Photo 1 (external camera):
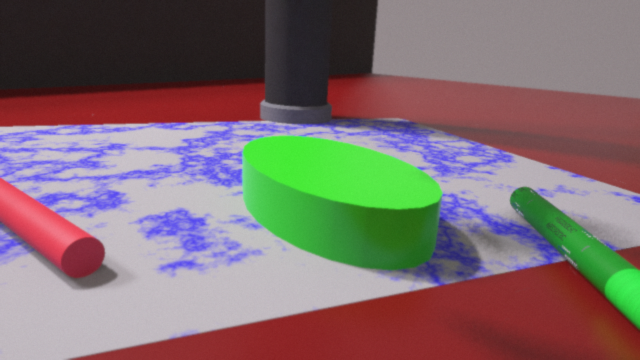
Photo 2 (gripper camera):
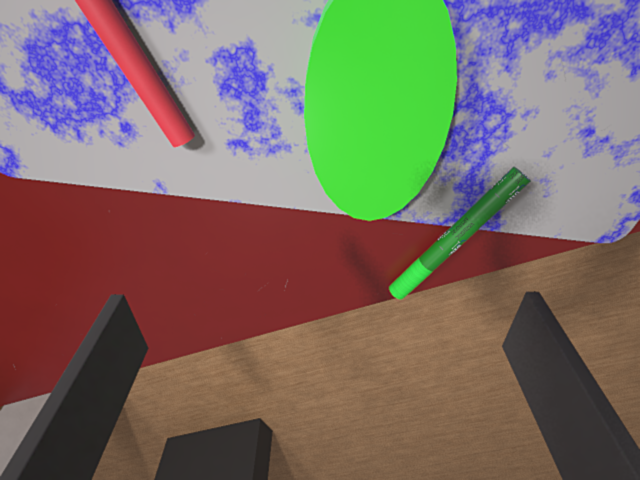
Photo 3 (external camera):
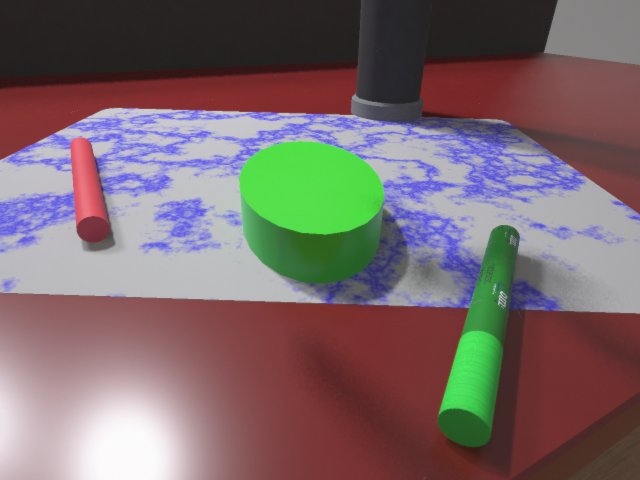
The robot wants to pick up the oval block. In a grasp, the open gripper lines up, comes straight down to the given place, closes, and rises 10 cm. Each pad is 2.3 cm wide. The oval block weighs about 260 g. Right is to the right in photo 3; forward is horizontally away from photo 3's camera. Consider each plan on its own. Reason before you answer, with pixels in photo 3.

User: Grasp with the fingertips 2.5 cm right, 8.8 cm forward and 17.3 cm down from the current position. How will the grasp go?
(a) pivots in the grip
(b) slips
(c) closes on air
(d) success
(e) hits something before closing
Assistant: Open fingertips: (238, 165) and (365, 163)
Their height above the table: 0.8 cm
Way in: clear.
The fingers overlap it by 2.1 cm from their tips.
They meet a corner or a slope.
That's too steep for friction to hold.
Answer: b

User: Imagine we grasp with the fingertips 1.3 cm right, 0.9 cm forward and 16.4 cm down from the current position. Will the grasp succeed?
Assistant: Open fingertips: (196, 195) and (358, 191)
Their height above the table: 1.6 cm
Way in: a finger hits the oval block at (364, 179).
Answer: No.

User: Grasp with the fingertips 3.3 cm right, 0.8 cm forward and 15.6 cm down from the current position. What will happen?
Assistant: Open fingertips: (228, 184) and (392, 180)
Their height above the table: 2.5 cm
Way in: clear.
The fingers overlap it by 0.4 cm from their tips.
Width at the pads: 8.6 cm
Once gripped, the pads press on it head-on.
Weight: about 260 g
Center of mass: (309, 197), 0.0 cm horizontally from the middle of where it's gripped
The pads can hold that.
Answer: It's held firmly, and lifts cleanly.

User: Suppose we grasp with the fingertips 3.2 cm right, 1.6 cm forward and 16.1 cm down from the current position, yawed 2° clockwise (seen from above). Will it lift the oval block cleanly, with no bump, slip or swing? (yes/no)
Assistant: Open fingertips: (229, 186) and (388, 185)
Their height above the table: 1.9 cm
Way in: clear.
The fingers overlap it by 1.0 cm from their tips.
Width at the pads: 8.6 cm
Once gripped, the pads press on it head-on.
Weight: about 260 g
Center of mass: (309, 197), 0.8 cm horizontally from the middle of where it's gripped
The pads can hold that.
Answer: yes

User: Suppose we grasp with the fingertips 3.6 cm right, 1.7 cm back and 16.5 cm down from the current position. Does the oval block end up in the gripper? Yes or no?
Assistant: Open fingertips: (226, 216) and (401, 211)
Their height above the table: 1.5 cm
Way in: clear.
The fingers overlap it by 1.3 cm from their tips.
Width at the pads: 8.4 cm
Once gripped, the pads press on it about 5° from head-on.
Weight: about 260 g
Center of mass: (309, 197), 2.5 cm horizontally from the middle of where it's gripped
The pads can hold that.
Answer: Yes
